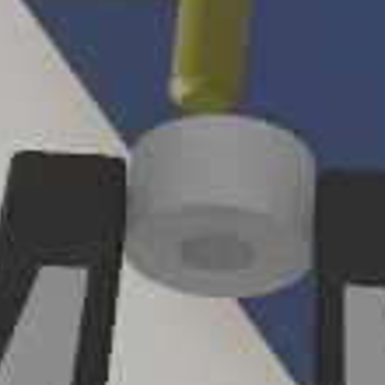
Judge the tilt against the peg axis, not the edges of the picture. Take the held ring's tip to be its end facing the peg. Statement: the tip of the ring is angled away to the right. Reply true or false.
false
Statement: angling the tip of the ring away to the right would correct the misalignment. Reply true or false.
true
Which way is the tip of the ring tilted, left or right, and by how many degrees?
Left, 2 degrees
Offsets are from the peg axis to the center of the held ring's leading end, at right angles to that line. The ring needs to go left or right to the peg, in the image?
Left
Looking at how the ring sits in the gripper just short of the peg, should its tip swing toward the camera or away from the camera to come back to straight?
Its tip should swing 2° toward the camera.
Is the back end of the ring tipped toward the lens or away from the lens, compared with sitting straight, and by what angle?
Toward the lens, 2°
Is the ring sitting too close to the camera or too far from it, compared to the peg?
Too far
